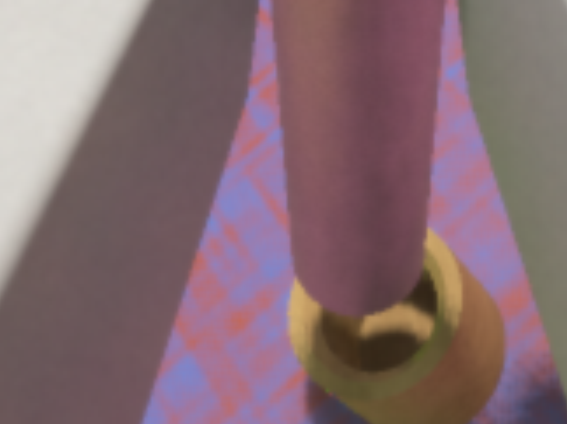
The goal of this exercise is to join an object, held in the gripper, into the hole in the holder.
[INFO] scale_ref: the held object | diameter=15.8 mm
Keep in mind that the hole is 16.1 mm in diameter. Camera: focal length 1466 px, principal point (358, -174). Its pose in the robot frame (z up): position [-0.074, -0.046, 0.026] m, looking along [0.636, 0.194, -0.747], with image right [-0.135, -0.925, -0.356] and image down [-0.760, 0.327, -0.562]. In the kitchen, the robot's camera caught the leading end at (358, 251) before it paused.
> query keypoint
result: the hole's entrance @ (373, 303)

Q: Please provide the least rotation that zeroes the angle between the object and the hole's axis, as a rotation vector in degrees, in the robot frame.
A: [-21, 0, 0]

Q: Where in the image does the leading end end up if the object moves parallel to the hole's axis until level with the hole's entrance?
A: (403, 295)

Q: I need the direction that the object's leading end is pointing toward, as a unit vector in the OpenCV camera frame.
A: [0.00, 0.65, 0.76]

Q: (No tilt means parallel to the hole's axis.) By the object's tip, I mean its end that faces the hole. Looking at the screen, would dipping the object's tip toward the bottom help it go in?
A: No

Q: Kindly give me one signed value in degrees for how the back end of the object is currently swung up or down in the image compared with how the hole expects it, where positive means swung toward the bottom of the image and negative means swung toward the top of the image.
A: -3°

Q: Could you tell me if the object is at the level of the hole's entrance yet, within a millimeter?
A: no

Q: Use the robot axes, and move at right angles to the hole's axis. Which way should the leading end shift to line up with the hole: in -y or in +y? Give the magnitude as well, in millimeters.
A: +y, 4.1 mm

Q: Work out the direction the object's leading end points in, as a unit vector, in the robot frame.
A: [-0.01, 0.36, -0.93]

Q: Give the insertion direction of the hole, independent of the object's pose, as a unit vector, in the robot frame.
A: [0.00, 0.00, -1.00]

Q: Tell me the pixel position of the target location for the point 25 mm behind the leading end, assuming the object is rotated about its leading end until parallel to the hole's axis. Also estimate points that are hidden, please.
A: (274, 169)

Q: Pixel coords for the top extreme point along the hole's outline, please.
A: (373, 242)

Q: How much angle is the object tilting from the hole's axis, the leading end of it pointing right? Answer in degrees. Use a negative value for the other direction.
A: -21

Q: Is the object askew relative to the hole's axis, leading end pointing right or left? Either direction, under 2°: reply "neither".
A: left

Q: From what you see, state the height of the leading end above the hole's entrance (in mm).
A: 16.2 mm
